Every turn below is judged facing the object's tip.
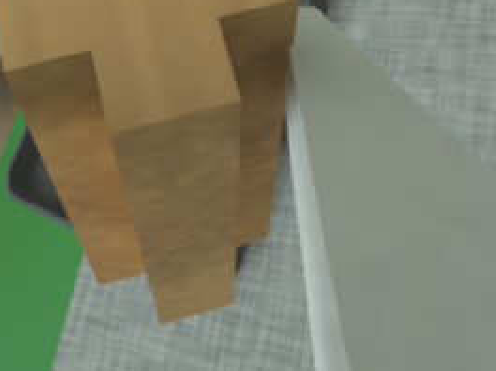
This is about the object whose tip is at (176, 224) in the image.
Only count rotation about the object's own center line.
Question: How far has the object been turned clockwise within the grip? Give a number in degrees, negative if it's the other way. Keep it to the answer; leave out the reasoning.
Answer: 15

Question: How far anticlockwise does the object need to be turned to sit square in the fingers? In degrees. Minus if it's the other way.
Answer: 15
